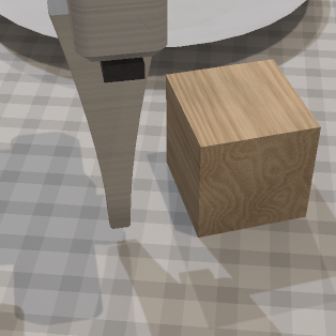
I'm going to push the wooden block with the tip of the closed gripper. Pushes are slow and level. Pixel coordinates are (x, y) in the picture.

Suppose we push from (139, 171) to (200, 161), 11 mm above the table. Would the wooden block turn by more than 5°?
Yes
